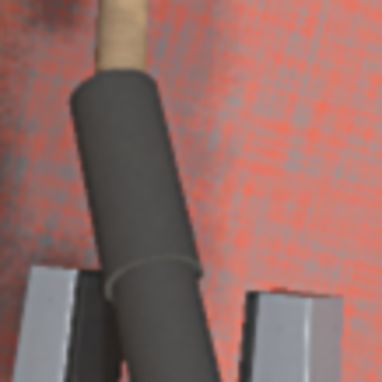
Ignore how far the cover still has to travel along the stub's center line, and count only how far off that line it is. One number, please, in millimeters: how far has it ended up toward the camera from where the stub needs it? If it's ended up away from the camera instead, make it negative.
+1.5 mm
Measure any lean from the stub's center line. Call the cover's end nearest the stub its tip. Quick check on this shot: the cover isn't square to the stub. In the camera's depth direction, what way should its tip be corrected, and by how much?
Toward the camera, 8.8°
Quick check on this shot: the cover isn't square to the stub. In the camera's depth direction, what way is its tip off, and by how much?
Away from the camera, 8.8°
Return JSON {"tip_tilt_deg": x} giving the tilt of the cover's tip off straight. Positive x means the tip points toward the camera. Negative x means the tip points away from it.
{"tip_tilt_deg": -8.8}
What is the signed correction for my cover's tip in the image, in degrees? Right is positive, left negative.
12.1°
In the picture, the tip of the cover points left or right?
left
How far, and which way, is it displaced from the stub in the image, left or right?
0.6 mm left
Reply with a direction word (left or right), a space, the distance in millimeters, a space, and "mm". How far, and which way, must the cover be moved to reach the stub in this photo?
right 0.6 mm
